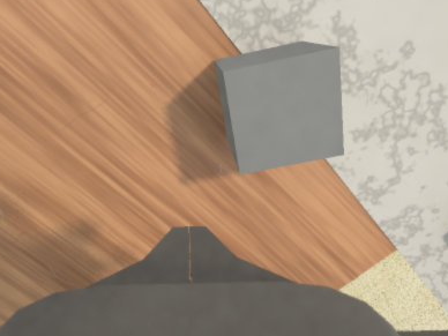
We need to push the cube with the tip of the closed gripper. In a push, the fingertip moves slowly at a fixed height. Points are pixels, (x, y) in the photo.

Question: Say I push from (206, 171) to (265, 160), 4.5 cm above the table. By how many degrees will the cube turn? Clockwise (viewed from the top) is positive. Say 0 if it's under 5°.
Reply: -25
